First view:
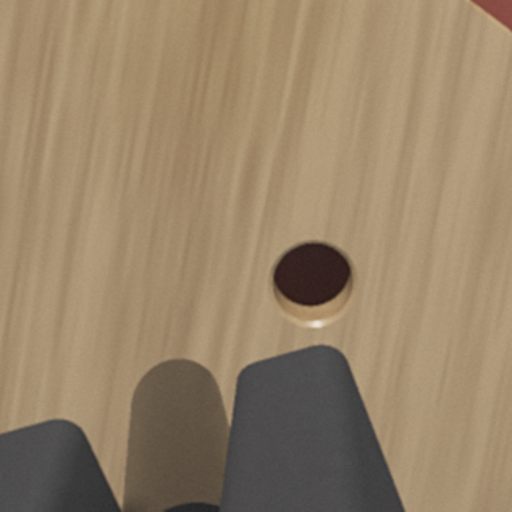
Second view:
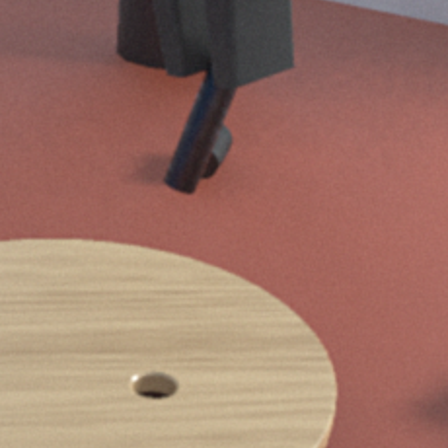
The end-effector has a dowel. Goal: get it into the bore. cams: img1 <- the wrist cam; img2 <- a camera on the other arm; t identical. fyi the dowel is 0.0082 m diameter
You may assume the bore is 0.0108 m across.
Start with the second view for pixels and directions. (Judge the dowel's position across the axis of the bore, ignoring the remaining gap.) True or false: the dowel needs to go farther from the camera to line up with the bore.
False
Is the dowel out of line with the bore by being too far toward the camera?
No
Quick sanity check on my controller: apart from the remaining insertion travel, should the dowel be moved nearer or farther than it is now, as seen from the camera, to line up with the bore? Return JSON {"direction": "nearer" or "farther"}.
{"direction": "nearer"}
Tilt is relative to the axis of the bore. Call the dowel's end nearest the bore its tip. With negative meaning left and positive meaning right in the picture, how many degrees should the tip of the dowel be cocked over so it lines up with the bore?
16°
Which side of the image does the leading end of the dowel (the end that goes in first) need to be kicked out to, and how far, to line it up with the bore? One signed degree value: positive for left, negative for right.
-16°
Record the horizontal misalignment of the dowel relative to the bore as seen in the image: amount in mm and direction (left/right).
2.2 mm right
